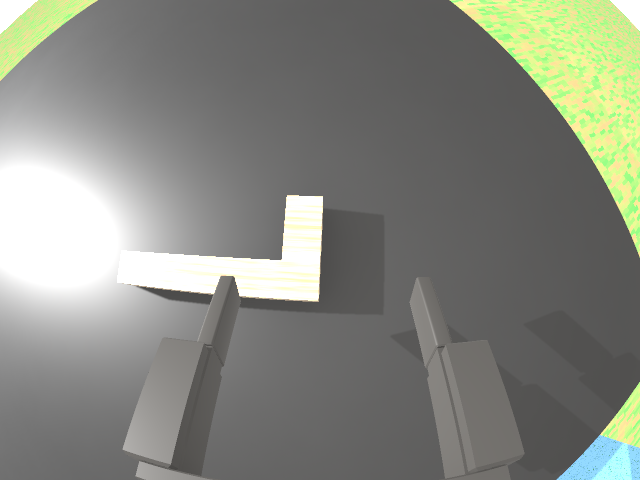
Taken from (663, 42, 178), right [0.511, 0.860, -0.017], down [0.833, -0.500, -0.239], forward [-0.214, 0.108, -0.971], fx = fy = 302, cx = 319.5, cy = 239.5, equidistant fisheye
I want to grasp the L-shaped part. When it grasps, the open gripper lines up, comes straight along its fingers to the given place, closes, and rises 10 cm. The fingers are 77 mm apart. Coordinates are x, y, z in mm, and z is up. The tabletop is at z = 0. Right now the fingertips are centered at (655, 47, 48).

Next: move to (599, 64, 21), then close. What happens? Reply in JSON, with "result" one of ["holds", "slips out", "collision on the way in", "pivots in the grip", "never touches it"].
{"result": "holds"}

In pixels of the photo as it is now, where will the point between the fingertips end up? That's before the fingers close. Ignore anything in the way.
(300, 192)

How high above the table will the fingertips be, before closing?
21 mm
